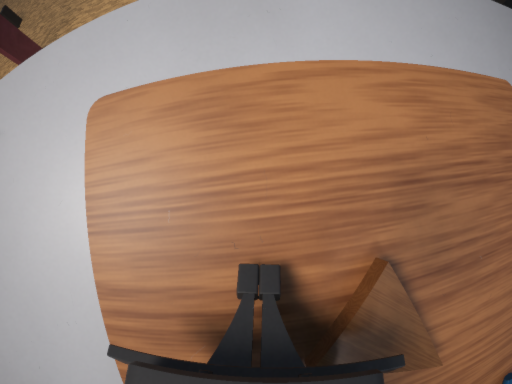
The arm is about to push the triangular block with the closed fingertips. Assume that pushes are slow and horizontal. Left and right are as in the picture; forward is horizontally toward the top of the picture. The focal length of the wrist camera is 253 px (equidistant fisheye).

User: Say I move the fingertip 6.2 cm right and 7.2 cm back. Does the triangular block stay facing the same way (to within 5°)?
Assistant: No.

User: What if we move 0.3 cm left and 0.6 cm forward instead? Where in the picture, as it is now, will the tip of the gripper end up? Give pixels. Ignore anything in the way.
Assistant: (253, 257)

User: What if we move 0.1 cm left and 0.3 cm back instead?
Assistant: (258, 274)
